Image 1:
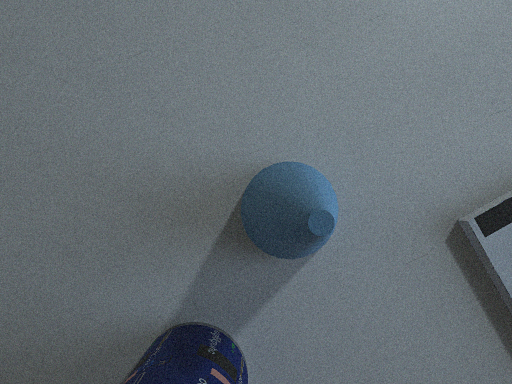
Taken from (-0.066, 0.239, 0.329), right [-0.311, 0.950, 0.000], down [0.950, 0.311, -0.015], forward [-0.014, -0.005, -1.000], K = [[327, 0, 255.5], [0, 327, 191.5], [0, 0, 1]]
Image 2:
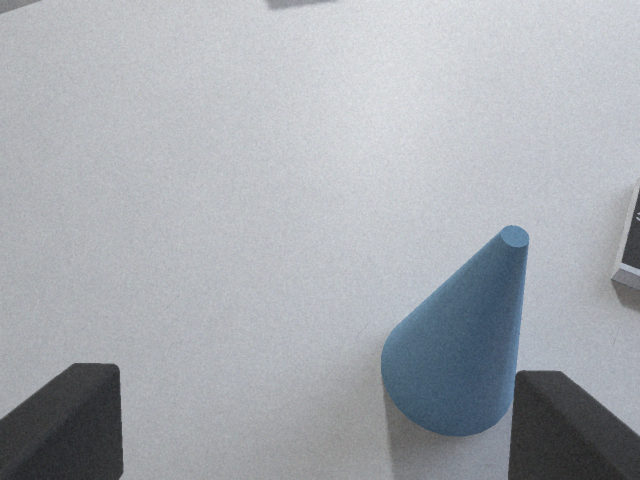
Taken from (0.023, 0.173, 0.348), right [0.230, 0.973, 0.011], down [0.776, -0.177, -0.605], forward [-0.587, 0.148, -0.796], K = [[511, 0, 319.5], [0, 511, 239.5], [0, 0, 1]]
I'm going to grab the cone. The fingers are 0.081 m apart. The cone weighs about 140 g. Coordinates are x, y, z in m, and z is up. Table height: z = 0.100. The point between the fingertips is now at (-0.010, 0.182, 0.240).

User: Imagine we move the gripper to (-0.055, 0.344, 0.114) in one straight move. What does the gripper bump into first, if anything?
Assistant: The cone

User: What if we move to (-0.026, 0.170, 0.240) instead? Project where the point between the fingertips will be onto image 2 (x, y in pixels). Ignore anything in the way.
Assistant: (248, 365)

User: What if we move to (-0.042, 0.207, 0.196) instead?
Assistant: (371, 351)
